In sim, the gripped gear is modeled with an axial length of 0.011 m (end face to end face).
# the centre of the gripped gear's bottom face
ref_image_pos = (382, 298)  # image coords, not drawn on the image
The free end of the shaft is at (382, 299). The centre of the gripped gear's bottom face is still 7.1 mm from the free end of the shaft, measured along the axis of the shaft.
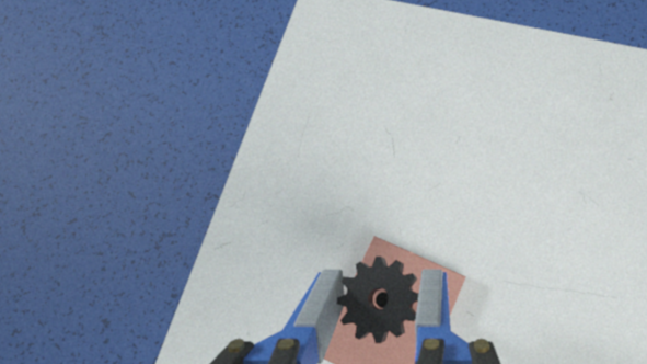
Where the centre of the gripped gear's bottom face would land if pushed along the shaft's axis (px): (385, 299)
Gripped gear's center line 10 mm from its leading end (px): (378, 298)
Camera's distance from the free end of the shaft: 20.4 cm
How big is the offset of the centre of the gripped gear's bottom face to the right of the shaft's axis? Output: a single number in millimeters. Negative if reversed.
1.2
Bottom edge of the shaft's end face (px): (382, 306)
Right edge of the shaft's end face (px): (389, 299)
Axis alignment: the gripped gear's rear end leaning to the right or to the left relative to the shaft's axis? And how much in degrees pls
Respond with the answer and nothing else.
0°
